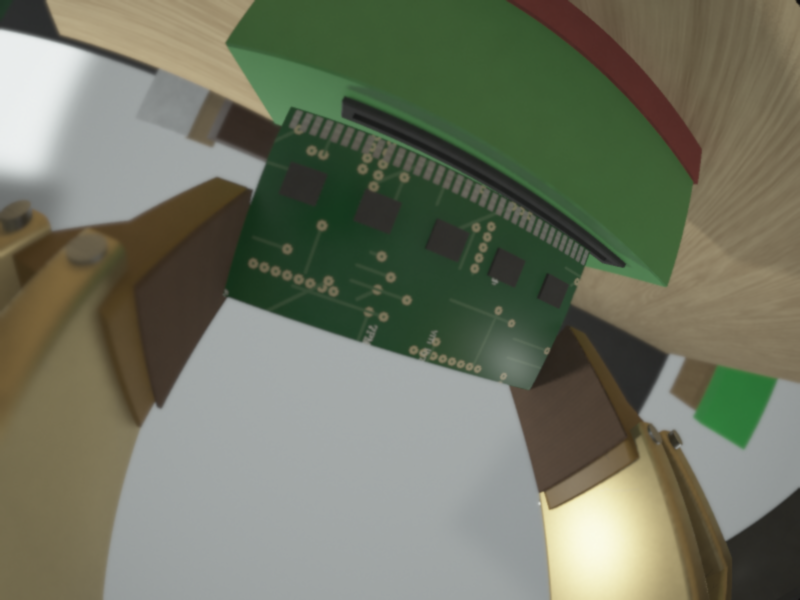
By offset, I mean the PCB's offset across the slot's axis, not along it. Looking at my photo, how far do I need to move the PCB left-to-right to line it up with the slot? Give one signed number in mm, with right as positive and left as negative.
+9.3 mm
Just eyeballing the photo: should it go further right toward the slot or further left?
It should go further right.
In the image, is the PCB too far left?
Yes
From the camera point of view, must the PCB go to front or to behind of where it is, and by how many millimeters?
To behind, 8.1 mm
